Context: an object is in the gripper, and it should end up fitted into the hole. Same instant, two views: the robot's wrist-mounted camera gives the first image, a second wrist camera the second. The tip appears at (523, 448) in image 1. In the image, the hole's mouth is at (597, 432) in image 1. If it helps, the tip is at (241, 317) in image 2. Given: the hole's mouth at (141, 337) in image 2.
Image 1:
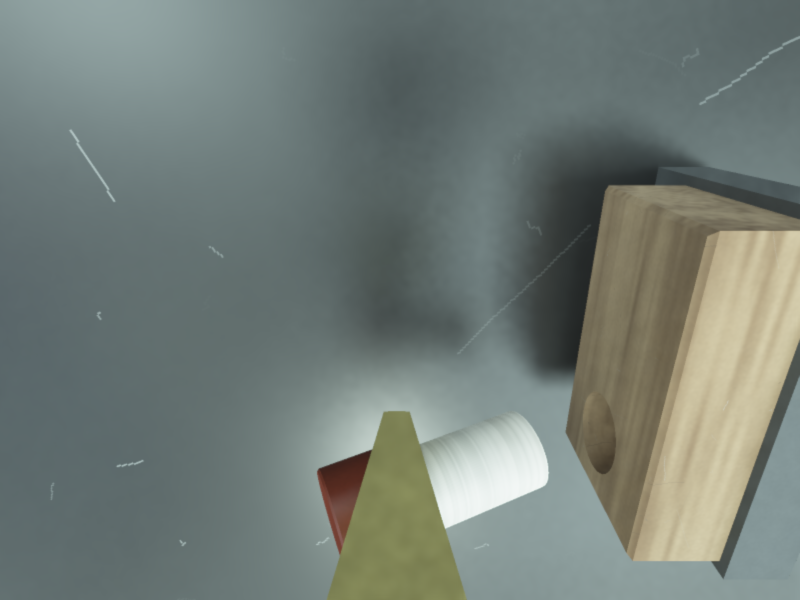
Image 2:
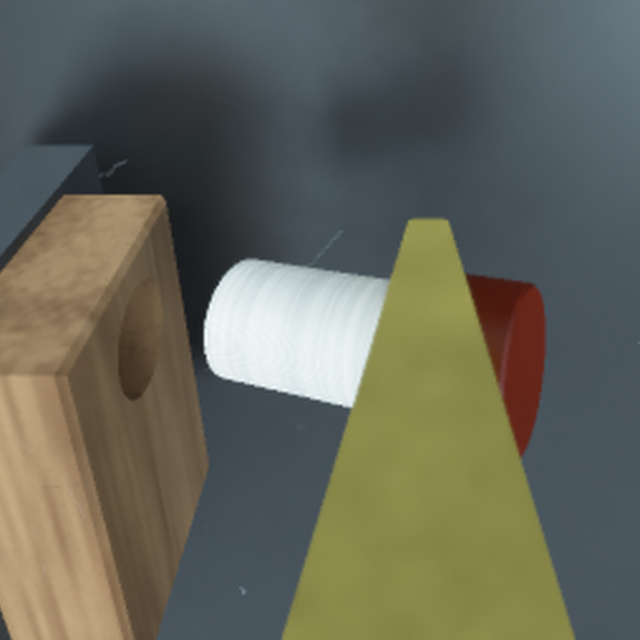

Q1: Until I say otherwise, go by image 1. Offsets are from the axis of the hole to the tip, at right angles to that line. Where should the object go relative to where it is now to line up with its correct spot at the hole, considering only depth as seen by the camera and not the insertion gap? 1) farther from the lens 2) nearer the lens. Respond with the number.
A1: 2

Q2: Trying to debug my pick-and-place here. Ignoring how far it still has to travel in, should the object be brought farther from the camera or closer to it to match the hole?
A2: Closer

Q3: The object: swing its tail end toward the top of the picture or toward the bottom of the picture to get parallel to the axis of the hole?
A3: Up

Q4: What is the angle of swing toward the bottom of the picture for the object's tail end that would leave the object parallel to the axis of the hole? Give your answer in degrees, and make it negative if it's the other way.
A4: -19

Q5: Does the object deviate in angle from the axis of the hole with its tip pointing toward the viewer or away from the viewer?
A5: Away

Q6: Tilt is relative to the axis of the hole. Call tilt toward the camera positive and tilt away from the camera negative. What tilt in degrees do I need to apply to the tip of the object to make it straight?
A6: +13°
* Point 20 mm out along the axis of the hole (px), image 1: (515, 432)
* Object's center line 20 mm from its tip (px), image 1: (451, 477)
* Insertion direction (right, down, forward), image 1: [1.00, 0.00, 0.00]
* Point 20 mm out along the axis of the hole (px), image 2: (259, 337)
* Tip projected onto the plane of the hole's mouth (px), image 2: (137, 317)
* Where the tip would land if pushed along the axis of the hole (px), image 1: (595, 448)

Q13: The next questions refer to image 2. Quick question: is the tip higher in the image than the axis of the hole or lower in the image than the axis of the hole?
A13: Higher

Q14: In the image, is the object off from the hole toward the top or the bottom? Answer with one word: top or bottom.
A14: top
